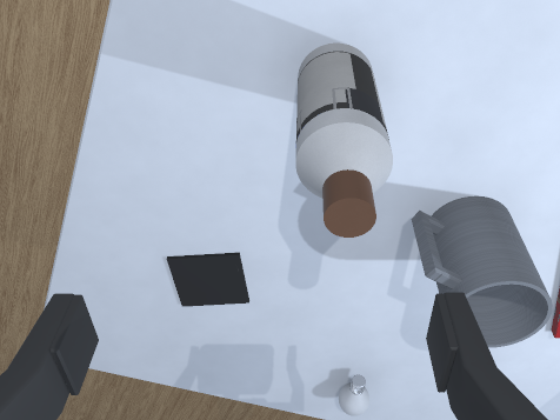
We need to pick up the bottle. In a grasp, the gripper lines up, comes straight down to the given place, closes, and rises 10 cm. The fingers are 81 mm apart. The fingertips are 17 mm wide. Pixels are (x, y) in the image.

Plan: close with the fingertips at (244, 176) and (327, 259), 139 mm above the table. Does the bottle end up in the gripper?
No.
